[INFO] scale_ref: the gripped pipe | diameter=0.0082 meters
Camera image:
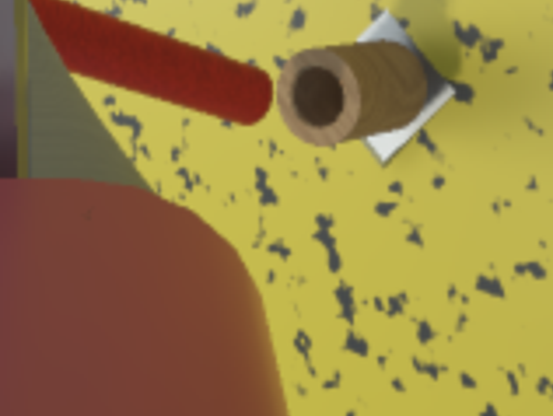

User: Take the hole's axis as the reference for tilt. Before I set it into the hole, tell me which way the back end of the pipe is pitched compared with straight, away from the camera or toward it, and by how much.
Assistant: Away from the camera by 2°
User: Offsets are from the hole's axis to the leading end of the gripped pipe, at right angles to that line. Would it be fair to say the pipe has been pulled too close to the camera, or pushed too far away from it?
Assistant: pushed
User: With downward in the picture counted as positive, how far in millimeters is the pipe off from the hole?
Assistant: -1.6 mm
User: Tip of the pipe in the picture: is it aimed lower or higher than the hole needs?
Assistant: lower
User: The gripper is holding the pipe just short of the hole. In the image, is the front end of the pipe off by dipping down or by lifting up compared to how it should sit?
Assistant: down
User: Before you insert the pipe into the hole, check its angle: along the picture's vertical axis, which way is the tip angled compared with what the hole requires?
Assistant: Down
